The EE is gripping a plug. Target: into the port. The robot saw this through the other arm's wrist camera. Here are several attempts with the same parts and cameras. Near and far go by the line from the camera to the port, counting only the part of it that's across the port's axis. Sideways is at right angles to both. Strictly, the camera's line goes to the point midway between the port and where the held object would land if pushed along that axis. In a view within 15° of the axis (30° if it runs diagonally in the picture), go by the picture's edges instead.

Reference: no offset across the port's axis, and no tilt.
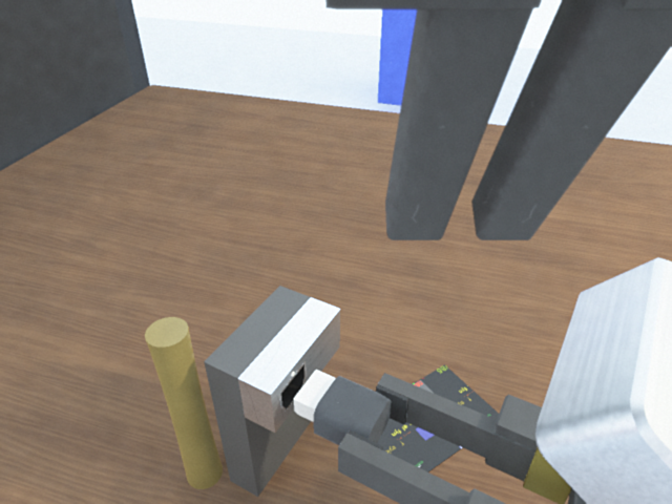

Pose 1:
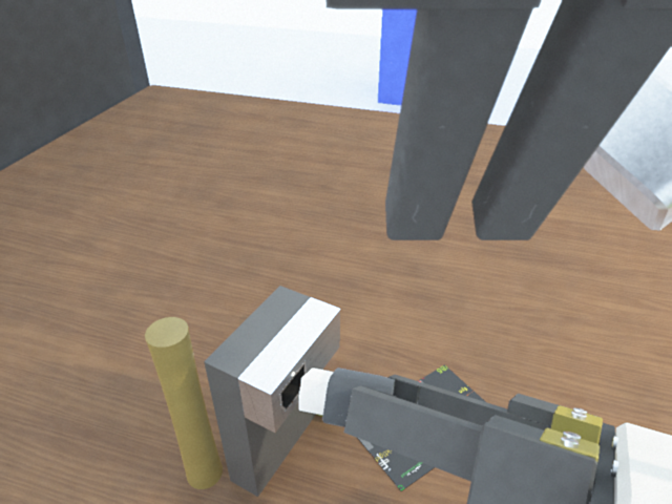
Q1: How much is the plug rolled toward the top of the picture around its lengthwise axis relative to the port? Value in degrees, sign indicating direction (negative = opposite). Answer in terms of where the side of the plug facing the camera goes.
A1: 37
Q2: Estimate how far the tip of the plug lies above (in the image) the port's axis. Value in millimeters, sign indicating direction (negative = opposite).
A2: 1.8
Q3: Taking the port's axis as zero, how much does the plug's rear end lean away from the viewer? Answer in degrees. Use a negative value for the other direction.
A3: 9
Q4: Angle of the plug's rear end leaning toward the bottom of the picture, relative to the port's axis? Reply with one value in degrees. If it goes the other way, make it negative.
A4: -13
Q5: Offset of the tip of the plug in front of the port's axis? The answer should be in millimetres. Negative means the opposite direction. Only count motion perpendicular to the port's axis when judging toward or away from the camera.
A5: 14.1
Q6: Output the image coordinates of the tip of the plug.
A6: [304, 389]

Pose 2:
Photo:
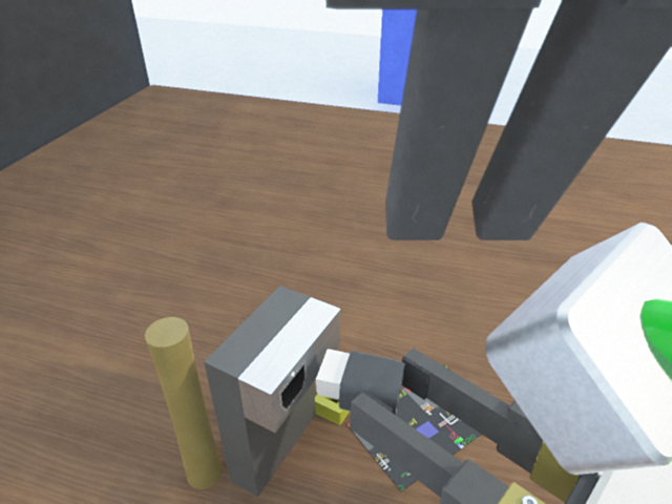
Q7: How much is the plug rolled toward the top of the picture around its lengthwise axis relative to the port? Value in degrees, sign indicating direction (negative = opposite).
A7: 2
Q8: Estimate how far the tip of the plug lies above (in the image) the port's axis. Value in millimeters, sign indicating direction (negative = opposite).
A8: 11.6
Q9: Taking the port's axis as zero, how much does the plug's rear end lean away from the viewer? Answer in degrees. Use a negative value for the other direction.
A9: 9
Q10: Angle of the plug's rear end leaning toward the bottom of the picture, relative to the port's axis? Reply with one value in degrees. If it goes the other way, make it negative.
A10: -11
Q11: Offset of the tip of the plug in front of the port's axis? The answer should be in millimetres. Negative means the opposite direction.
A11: -6.9
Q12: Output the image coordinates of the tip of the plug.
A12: [321, 373]

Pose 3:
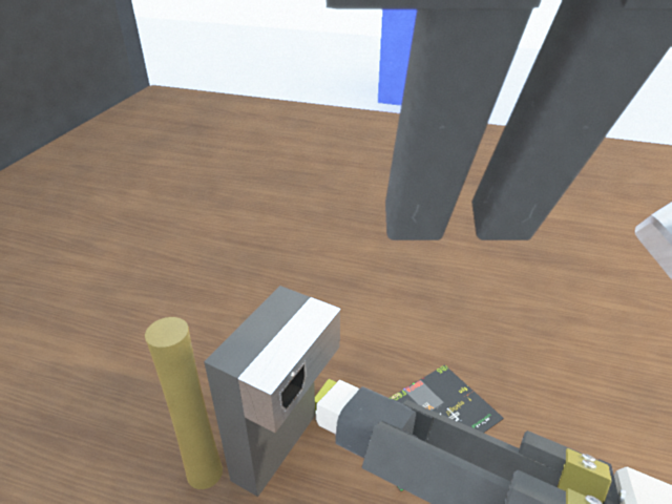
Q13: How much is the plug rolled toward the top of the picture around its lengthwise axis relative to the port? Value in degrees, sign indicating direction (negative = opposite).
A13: 11
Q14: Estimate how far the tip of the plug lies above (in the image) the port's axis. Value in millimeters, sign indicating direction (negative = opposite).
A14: 0.1
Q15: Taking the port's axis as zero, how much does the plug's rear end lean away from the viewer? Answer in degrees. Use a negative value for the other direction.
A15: -3
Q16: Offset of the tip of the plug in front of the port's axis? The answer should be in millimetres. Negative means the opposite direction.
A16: 0.1
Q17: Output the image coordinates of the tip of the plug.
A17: [327, 404]

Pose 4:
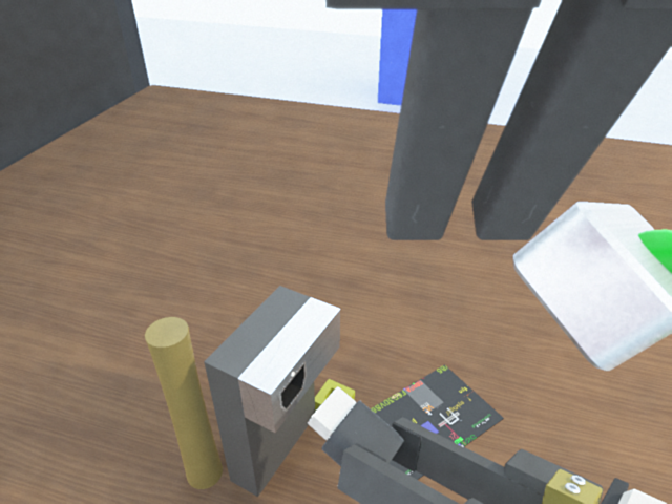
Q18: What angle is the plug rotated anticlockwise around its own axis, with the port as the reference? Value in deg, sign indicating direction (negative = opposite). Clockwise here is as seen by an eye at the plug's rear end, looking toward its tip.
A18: 0
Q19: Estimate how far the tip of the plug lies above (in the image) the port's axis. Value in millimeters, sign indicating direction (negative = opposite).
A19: -2.4
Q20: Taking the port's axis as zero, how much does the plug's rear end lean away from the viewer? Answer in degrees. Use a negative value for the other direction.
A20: 15
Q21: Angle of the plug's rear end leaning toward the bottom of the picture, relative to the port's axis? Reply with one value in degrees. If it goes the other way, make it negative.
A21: 15
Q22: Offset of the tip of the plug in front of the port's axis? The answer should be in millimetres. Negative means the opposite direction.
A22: -2.8
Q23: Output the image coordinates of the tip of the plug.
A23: [321, 407]

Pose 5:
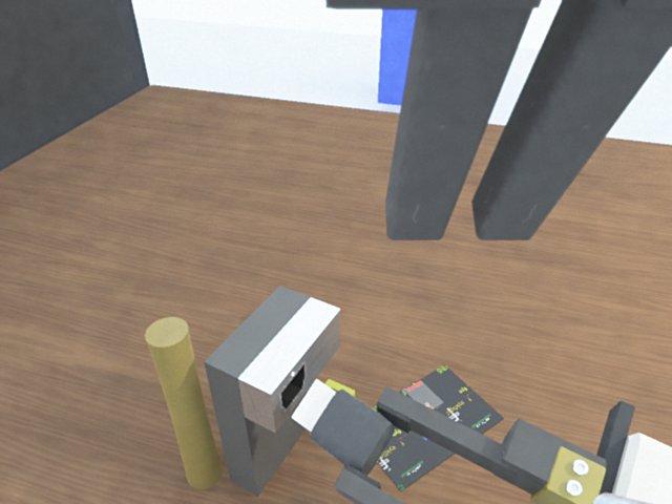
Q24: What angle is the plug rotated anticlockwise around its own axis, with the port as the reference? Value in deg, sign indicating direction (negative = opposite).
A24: 31
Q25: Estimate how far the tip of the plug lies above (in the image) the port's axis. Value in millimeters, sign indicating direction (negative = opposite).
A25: -2.0
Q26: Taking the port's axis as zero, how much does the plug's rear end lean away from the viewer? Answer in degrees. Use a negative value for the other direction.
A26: -1
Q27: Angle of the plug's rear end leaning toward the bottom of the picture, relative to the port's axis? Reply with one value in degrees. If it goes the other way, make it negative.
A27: 9
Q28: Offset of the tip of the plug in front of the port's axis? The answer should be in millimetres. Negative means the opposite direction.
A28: 6.6
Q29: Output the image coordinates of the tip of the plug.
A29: [309, 400]

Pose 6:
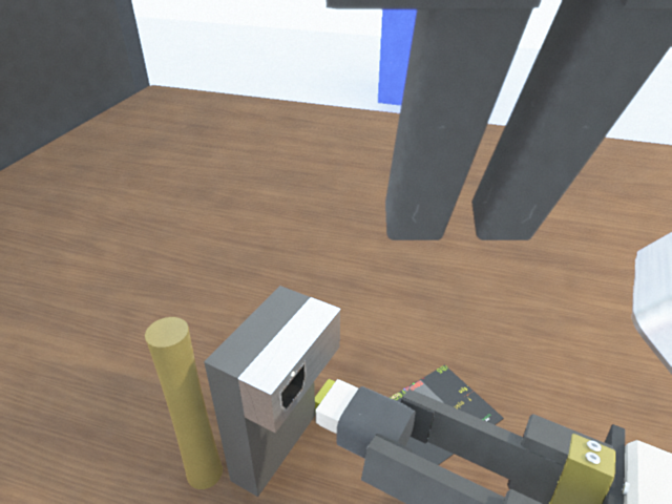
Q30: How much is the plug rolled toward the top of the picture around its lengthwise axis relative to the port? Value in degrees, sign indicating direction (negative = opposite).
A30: 0
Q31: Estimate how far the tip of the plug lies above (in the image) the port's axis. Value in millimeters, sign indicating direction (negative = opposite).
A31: -0.1
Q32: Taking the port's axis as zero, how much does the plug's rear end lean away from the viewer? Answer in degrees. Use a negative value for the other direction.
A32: 0
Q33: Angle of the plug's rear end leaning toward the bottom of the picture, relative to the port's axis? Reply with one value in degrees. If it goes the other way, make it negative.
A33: 0
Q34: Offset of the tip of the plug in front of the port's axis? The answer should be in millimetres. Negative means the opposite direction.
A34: -0.2
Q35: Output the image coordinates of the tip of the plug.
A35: [327, 404]

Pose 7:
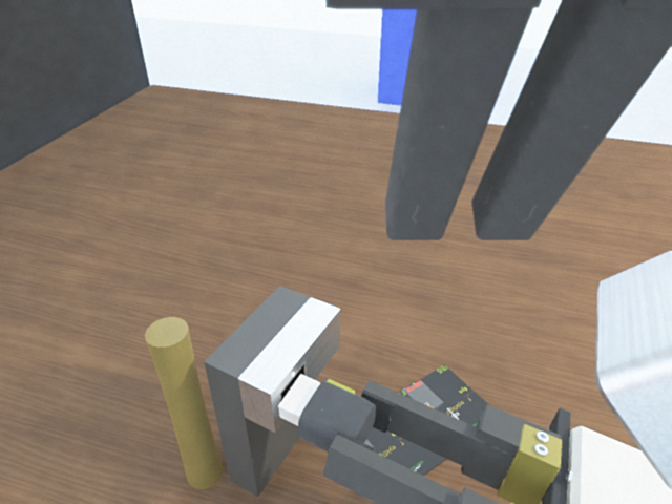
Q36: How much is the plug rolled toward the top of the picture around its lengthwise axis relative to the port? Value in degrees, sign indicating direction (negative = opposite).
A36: -4
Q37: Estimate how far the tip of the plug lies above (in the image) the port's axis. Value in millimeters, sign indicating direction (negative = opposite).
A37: -4.7
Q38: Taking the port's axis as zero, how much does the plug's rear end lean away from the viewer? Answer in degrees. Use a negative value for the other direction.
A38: 2
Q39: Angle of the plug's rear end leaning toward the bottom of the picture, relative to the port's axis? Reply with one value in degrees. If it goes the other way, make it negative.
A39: 0
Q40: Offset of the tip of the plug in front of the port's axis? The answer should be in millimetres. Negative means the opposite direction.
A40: 0.9
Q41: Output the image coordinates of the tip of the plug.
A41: [290, 398]
